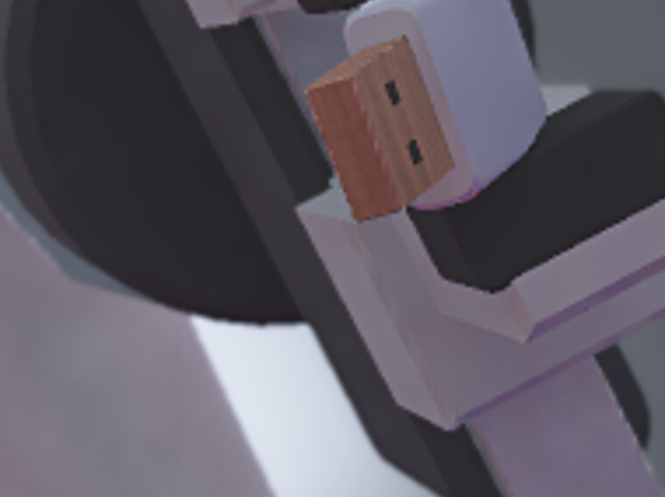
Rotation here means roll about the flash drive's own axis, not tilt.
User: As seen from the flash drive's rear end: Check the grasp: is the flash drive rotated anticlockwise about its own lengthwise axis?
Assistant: yes
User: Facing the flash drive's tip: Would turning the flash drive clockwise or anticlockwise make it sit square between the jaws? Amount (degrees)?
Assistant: 8° anticlockwise
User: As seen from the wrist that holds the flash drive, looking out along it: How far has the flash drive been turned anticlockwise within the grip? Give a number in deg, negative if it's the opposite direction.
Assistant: 8
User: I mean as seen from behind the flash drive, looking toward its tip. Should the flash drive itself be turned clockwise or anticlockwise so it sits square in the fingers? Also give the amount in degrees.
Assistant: 8° clockwise
